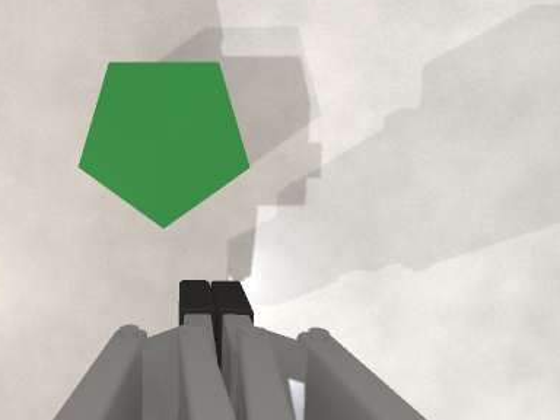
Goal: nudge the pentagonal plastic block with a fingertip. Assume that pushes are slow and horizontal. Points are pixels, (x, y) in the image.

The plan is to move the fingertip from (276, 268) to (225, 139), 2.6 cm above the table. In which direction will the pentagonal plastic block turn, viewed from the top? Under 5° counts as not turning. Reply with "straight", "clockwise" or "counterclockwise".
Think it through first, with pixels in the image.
In the image, it goes mostly up.
The center of mass is at (165, 140).
The push's line passes right of the center of mass.
Pushing up, right of the center of mass, turns it counterclockwise.
Answer: counterclockwise
